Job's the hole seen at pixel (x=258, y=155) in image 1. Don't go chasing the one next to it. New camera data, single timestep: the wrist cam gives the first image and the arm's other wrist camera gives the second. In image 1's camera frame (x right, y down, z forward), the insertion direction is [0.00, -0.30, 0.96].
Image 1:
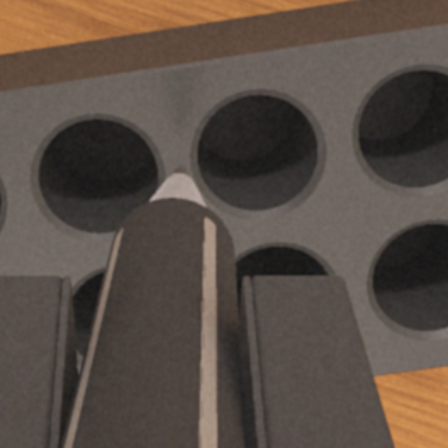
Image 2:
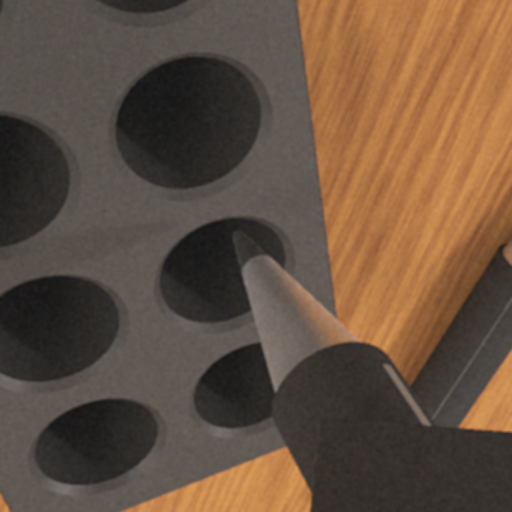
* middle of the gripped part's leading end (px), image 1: (181, 170)
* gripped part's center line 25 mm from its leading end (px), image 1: (175, 226)
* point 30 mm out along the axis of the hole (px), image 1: (280, 218)
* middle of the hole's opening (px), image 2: (226, 277)
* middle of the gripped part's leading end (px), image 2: (237, 235)
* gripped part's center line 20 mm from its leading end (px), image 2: (288, 318)
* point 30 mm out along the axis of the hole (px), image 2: (299, 410)
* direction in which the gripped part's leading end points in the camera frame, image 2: [-0.44, -0.61, 0.66]
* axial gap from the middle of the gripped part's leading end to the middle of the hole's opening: 6.7 mm
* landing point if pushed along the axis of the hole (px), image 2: (222, 208)
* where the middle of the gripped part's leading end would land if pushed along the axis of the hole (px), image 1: (179, 158)
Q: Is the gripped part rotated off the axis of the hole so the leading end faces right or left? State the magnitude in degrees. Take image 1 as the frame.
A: 3° right
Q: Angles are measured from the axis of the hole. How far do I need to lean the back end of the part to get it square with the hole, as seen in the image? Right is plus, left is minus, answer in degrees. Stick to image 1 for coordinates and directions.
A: 3°
